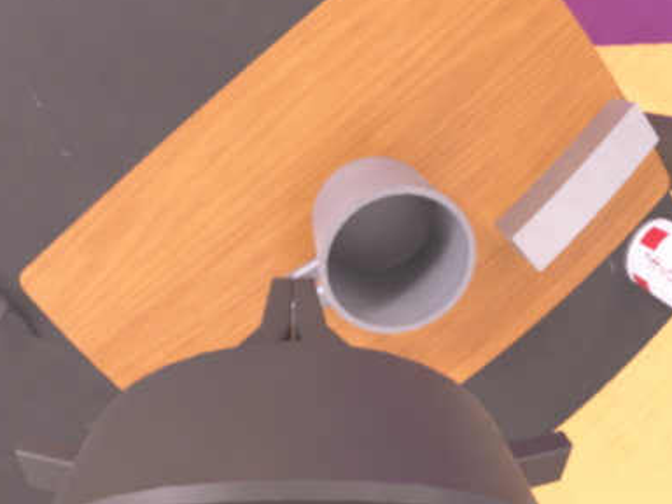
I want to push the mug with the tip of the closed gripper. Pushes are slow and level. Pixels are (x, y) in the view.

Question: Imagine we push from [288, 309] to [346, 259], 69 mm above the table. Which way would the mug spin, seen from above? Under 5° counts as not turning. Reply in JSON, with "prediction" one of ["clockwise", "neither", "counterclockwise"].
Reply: {"prediction": "clockwise"}
